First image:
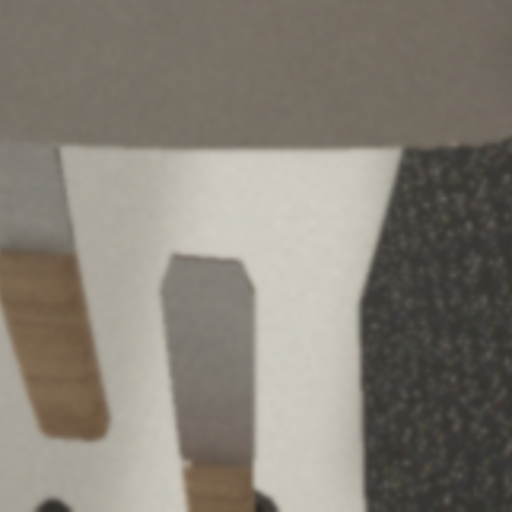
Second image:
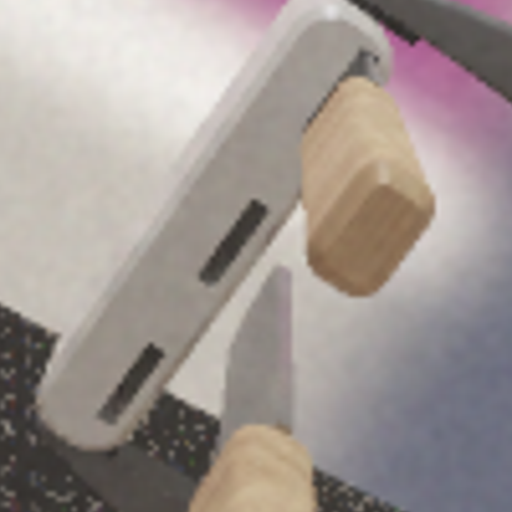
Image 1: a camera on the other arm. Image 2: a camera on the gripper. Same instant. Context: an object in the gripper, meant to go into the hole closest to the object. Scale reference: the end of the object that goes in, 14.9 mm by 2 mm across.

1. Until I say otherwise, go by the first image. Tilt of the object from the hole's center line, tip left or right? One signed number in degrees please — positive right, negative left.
0
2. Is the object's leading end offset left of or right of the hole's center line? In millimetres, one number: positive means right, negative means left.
-1.7
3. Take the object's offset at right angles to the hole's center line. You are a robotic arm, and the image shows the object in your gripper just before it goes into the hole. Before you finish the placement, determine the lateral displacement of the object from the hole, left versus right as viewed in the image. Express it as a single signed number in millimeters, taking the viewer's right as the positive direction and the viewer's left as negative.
-1.7 mm
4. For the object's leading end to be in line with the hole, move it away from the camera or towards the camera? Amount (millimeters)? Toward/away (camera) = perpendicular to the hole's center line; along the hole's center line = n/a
Away, 4.9 mm
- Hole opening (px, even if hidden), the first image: (211, 134)
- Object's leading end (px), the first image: (205, 258)
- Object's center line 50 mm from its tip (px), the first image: (214, 418)
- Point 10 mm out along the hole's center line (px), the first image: (213, 182)
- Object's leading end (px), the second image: (260, 294)
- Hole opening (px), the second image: (232, 243)
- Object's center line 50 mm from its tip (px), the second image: (253, 419)
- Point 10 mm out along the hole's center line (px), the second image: (230, 260)
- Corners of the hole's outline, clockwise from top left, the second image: (253, 197), (270, 209), (213, 289), (195, 277)
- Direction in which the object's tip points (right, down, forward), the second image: [0.01, -0.24, 0.97]
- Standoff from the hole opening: 22.0 mm
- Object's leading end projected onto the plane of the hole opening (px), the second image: (262, 254)
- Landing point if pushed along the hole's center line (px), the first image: (200, 158)
